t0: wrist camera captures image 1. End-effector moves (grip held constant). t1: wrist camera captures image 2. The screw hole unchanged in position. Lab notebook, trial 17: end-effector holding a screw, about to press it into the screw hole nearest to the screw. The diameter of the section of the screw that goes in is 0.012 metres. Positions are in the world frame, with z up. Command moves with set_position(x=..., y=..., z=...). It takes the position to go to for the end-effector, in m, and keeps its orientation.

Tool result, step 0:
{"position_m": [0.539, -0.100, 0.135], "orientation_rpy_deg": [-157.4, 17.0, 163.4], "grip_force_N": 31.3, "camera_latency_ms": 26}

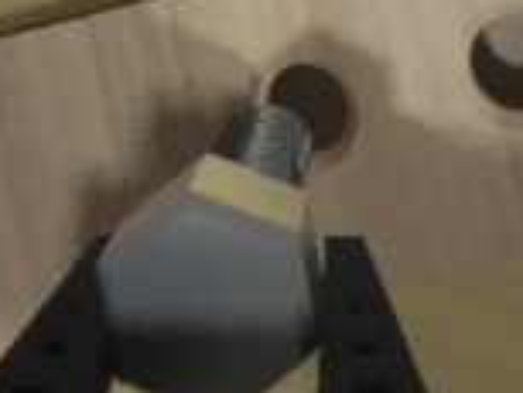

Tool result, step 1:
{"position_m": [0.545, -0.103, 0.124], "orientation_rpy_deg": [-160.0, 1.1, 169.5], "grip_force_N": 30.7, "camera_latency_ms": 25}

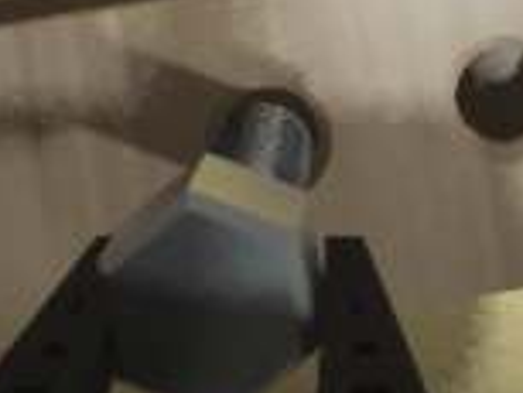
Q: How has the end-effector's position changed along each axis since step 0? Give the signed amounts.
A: [0.006, -0.003, -0.011]

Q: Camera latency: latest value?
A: 25 ms

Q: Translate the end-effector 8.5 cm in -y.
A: set_position(x=0.545, y=-0.188, z=0.124)
